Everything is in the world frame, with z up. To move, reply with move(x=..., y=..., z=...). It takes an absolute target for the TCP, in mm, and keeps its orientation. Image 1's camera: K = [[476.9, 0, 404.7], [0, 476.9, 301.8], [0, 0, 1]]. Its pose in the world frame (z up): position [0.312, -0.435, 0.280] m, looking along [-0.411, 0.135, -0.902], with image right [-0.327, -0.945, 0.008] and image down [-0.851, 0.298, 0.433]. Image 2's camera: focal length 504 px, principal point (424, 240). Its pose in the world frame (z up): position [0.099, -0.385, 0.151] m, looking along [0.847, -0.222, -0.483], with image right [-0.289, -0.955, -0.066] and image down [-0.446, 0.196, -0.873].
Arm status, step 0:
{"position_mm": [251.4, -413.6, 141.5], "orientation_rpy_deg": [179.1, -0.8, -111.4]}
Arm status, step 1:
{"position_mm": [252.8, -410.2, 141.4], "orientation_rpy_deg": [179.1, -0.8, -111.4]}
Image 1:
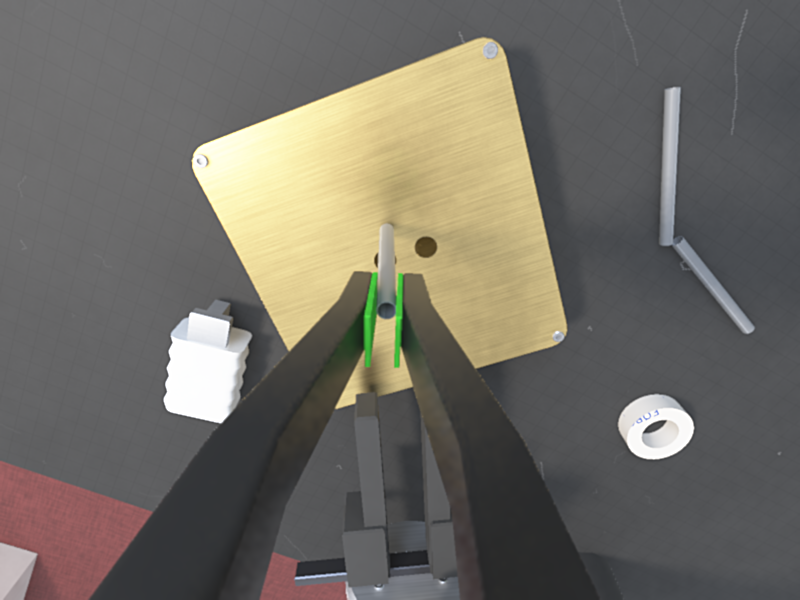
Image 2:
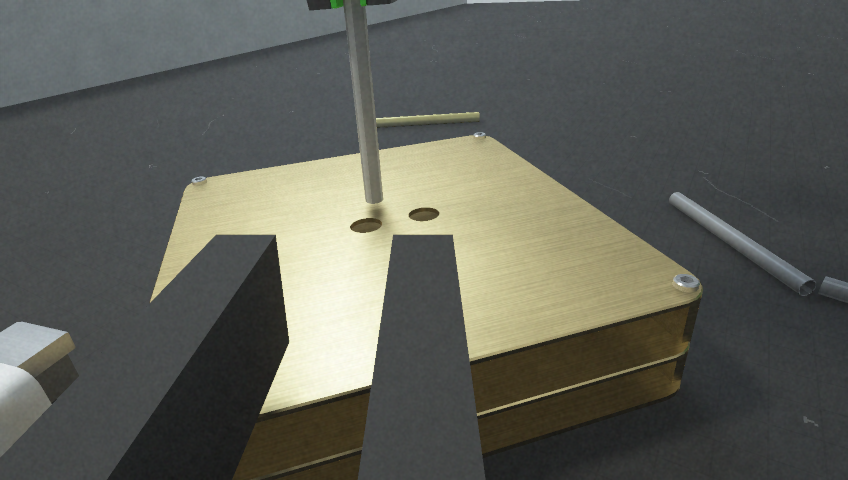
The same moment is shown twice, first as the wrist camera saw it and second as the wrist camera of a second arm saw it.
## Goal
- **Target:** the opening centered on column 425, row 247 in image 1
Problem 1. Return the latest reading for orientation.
[179.1, -0.8, -111.4]
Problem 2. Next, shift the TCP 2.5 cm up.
move(x=252.8, y=-410.2, z=166.4)
